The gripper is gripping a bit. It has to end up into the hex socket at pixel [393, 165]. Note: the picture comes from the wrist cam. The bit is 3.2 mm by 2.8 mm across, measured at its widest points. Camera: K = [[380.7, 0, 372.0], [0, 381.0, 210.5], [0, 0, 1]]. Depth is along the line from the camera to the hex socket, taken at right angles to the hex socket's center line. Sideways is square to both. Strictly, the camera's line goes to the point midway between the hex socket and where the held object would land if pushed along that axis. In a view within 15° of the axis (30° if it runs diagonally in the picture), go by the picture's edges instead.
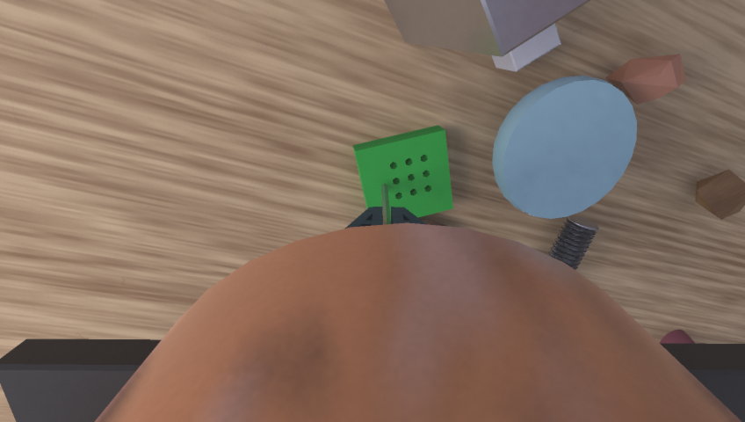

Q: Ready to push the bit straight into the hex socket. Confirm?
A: Not yet. Tilt the bit's tail end 6 degrees right and 10 degrees away from the camera, pivoting on its leading end. Turn it 11 degrees counterclockwise, as seen from its tail end. Move the bit 8 mm right and 6 mm toward the camera. Then guide it straight in.
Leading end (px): (384, 186)
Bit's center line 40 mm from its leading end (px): (386, 218)
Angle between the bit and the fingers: 0 degrees
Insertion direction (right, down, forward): [-0.16, -0.43, 0.89]
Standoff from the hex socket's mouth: 0 mm
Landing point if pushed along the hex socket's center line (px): (384, 186)
